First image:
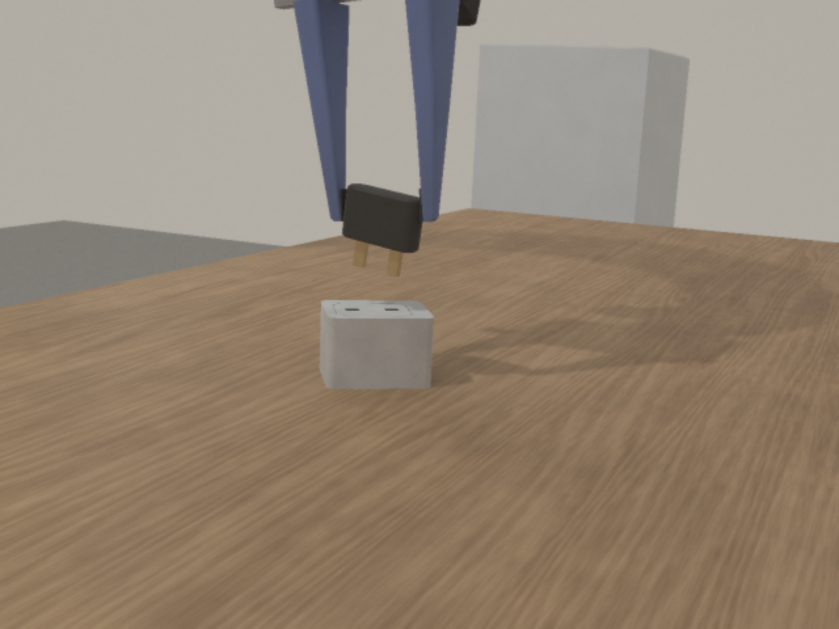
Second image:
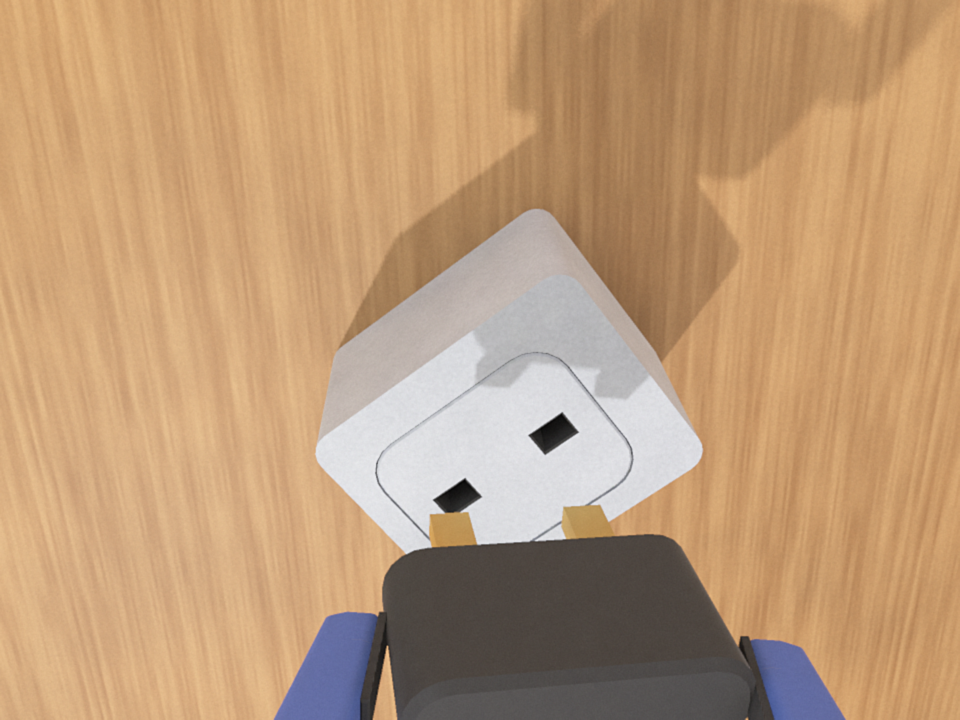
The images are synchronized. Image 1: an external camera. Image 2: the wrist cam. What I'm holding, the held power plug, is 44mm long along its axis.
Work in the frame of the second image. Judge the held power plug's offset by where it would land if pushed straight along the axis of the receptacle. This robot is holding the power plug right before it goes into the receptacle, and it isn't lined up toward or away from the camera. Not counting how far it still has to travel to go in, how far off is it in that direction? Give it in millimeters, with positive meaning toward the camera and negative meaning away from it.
+3.0 mm
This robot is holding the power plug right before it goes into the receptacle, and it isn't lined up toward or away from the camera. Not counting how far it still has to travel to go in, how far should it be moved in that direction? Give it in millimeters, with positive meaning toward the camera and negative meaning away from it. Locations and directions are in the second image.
-3.0 mm
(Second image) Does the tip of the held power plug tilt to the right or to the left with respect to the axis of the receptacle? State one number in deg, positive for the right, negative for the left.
-7
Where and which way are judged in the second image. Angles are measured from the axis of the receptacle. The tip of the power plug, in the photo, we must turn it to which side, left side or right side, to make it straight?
right
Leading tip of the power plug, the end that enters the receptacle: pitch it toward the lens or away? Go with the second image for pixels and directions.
Away
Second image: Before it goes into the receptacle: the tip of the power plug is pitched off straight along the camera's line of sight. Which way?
Toward the lens
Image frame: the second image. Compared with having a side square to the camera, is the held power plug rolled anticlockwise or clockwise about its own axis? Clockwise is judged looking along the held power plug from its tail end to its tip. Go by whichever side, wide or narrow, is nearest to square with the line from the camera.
clockwise
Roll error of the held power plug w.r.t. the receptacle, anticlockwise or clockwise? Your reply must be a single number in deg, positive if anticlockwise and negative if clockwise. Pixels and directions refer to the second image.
-40
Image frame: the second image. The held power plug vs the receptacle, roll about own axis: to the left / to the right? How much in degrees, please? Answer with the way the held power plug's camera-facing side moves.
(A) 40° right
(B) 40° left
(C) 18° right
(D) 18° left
A
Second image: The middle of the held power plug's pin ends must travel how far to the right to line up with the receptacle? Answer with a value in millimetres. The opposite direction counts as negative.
-0.4
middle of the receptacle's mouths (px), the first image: (371, 309)
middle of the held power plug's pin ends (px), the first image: (376, 270)
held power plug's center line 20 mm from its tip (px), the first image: (380, 235)
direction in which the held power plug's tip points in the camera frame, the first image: [-0.14, 0.95, 0.28]
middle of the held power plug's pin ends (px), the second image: (514, 517)
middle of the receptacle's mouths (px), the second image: (504, 466)
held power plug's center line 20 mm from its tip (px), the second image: (541, 596)
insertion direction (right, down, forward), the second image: [-0.05, -0.42, 0.91]
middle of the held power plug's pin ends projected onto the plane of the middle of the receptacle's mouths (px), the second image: (505, 452)
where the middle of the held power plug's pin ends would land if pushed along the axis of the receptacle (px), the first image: (374, 308)
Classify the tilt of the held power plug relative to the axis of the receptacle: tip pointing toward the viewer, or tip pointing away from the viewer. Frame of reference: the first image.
away
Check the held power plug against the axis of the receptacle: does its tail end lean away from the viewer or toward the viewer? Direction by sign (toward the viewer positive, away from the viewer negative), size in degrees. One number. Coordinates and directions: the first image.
5
